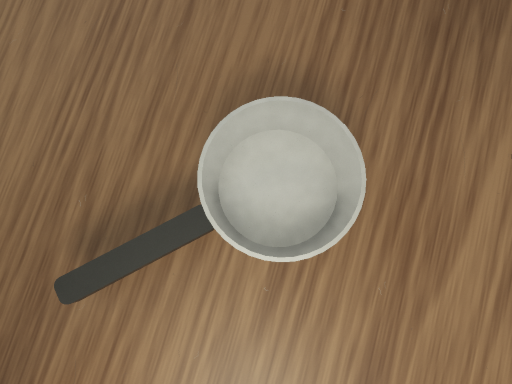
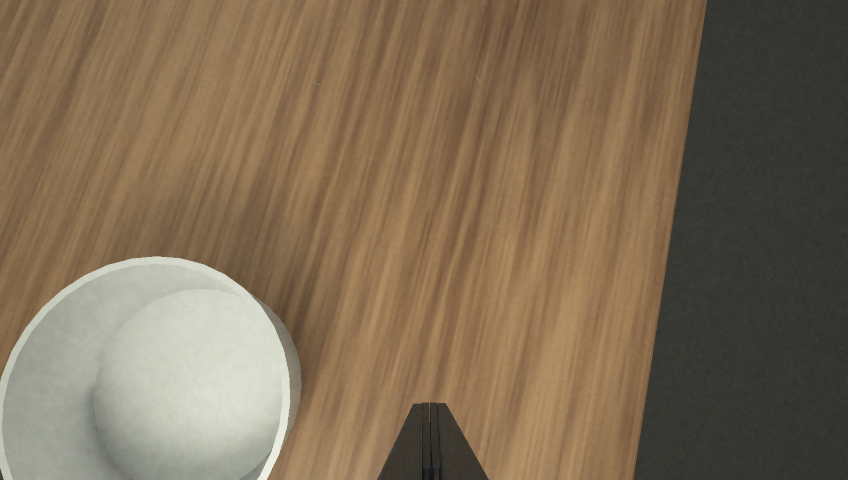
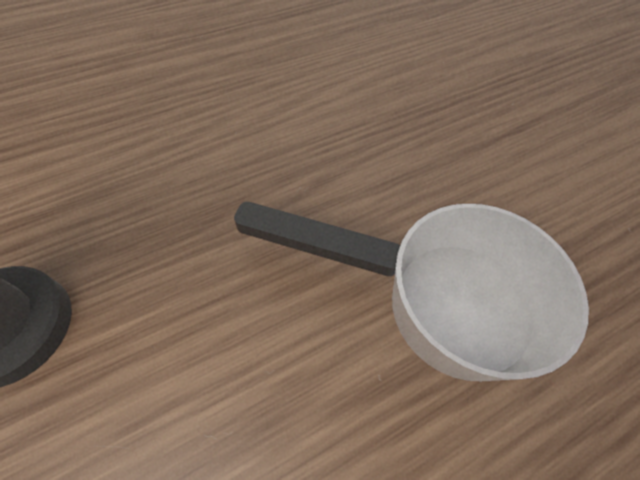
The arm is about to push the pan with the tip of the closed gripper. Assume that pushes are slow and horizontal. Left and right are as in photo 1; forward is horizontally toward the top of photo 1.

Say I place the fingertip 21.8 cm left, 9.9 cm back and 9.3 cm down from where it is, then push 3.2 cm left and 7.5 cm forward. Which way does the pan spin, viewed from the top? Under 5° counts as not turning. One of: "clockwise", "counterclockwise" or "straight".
clockwise
